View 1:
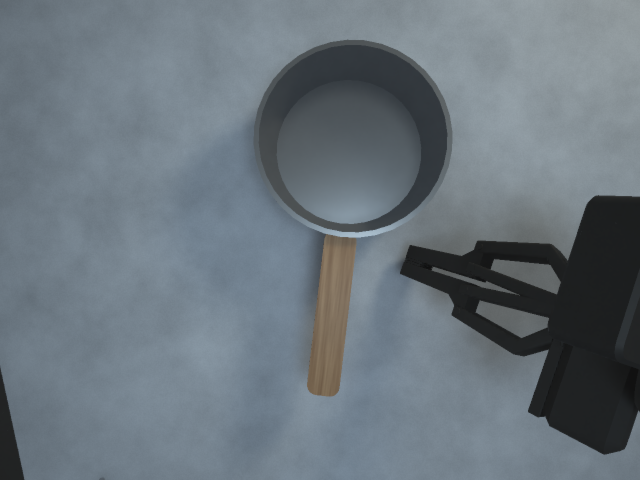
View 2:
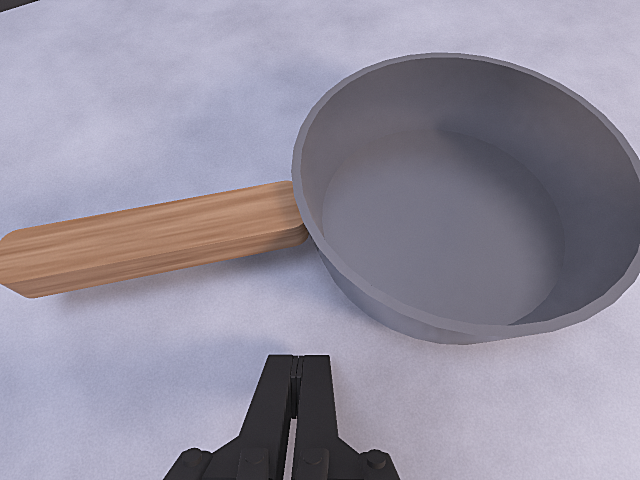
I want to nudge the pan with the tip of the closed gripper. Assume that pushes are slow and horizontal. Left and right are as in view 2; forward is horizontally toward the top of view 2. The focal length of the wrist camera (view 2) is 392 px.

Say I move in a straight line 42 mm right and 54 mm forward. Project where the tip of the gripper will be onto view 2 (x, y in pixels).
(398, 246)

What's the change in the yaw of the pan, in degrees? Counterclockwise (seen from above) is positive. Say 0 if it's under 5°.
0

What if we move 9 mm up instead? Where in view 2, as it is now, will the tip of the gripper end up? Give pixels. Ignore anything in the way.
(297, 370)
